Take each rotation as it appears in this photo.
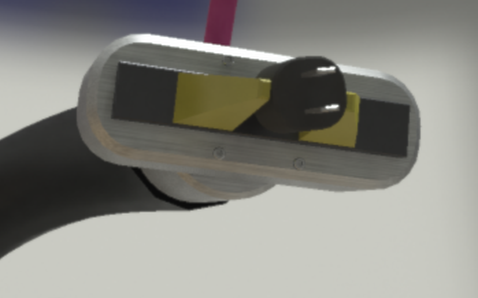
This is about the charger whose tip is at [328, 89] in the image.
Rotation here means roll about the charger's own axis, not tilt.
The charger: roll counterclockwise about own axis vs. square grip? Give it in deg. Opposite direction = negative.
13
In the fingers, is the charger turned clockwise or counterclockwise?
counterclockwise
